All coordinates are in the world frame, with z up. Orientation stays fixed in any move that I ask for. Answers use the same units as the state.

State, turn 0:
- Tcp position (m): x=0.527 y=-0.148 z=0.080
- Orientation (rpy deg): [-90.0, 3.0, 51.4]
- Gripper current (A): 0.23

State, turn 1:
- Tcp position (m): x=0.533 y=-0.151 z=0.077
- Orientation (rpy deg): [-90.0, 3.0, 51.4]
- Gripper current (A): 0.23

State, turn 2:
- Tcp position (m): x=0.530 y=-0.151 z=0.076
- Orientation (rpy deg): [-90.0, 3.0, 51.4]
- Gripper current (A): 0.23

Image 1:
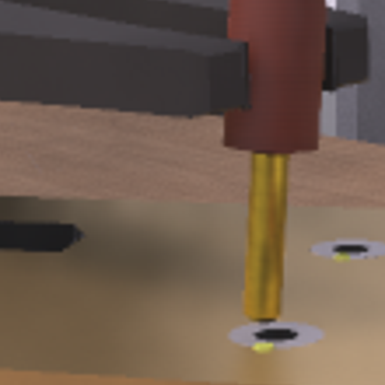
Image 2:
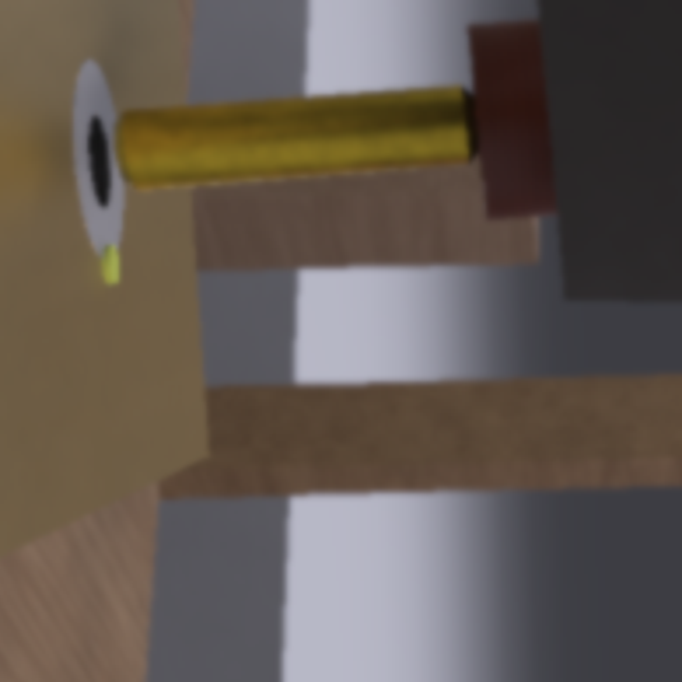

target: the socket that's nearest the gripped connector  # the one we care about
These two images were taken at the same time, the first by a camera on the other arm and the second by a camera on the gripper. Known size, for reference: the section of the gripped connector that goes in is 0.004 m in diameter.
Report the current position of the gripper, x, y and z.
x=0.530 y=-0.151 z=0.076
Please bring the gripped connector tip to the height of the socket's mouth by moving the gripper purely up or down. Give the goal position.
x=0.530 y=-0.151 z=0.075
